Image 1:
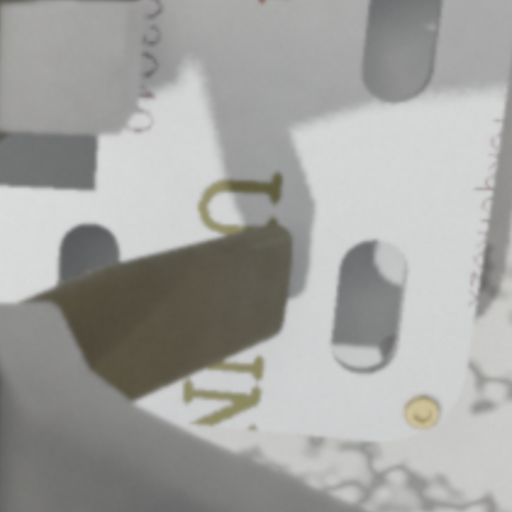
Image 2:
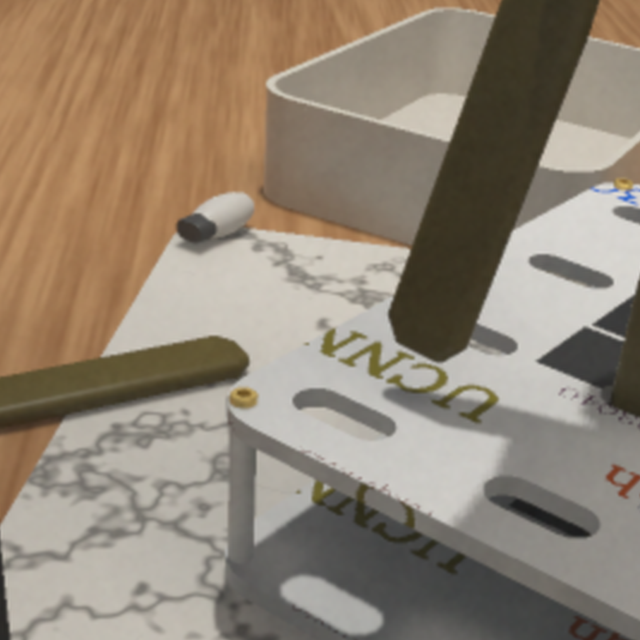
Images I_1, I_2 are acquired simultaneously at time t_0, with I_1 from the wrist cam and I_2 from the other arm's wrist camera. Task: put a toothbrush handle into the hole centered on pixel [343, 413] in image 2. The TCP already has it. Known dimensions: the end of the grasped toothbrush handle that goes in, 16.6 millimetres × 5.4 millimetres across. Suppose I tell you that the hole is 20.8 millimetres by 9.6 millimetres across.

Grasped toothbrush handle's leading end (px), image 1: x=278, y=278
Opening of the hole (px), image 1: x=368, y=307
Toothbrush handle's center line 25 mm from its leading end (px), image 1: x=214, y=301
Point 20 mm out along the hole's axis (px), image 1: x=383, y=343
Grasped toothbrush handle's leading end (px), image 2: x=418, y=351
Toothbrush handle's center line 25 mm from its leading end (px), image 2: x=469, y=217
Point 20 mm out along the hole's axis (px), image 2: x=352, y=311
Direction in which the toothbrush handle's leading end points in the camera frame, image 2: [-0.34, 0.88, 0.34]
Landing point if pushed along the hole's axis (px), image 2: x=413, y=396
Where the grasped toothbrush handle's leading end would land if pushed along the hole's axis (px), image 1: x=276, y=265
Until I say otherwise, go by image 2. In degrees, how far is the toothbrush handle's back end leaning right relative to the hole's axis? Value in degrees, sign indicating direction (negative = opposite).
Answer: 14
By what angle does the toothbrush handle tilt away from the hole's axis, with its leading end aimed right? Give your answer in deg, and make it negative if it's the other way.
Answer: -14
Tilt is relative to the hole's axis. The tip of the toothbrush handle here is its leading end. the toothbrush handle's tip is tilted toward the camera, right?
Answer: yes
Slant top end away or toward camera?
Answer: toward
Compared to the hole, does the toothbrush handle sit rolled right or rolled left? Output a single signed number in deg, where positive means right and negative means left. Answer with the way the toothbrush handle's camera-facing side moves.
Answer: 0
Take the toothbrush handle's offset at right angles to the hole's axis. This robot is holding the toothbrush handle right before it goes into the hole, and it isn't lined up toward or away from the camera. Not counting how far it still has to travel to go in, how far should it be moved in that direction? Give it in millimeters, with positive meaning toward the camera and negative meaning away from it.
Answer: +8 mm
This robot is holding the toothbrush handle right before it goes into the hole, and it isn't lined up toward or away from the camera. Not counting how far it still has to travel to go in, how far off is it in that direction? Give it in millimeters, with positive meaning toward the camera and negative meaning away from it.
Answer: -8 mm
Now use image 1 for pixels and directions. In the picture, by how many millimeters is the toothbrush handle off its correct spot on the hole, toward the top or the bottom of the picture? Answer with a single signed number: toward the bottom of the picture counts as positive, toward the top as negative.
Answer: -6 mm
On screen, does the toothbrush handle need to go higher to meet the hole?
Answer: No
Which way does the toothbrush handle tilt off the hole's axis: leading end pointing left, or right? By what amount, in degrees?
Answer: Right, 21°
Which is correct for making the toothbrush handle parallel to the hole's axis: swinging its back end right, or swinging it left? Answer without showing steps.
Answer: Right
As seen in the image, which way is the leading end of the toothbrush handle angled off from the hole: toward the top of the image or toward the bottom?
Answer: bottom
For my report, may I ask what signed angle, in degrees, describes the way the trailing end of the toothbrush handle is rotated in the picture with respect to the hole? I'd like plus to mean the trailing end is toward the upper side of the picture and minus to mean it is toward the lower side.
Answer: +4°
